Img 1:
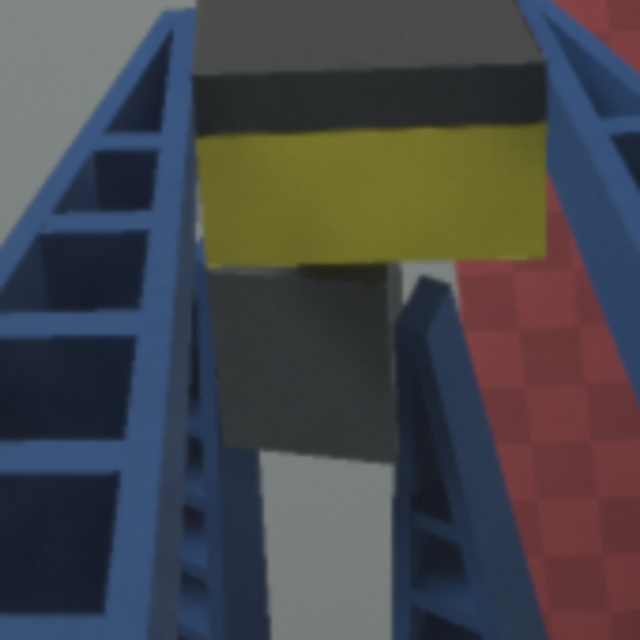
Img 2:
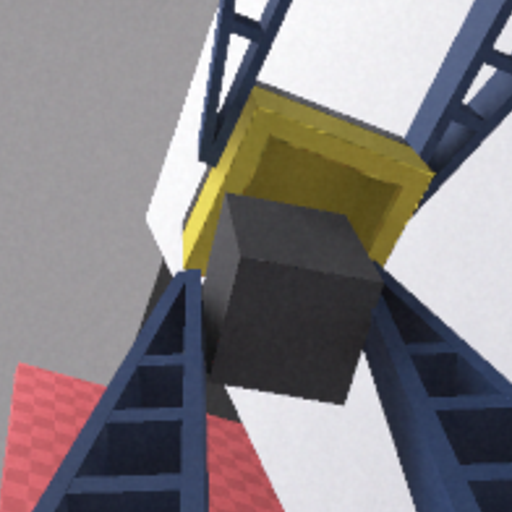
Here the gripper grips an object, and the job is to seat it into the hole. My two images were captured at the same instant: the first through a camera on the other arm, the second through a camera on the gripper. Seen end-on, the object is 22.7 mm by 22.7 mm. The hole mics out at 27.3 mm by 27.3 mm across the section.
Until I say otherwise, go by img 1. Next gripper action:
Twist the object 10° clockwise, as seen from its back end. Move the object 7.0 mm right and 4.6 mm closer to the camera. Then slide it straight in.
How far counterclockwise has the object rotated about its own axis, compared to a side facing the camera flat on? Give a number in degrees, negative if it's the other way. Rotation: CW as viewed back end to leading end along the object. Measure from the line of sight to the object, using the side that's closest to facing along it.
10
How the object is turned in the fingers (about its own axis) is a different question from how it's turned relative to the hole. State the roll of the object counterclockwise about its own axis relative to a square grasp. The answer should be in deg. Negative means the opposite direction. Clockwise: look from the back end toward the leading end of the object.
-16
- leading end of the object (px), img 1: (305, 222)
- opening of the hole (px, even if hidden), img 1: (357, 167)
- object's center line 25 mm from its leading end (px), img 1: (317, 379)
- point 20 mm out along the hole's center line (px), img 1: (362, 300)
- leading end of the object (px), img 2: (270, 258)
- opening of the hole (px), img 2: (305, 223)
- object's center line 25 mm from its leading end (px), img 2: (292, 327)
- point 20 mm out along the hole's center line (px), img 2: (322, 269)
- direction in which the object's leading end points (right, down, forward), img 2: [0.00, -0.31, 0.95]
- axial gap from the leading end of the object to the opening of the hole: 11.4 mm
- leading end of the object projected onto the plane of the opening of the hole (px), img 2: (264, 232)
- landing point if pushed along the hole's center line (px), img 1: (302, 146)
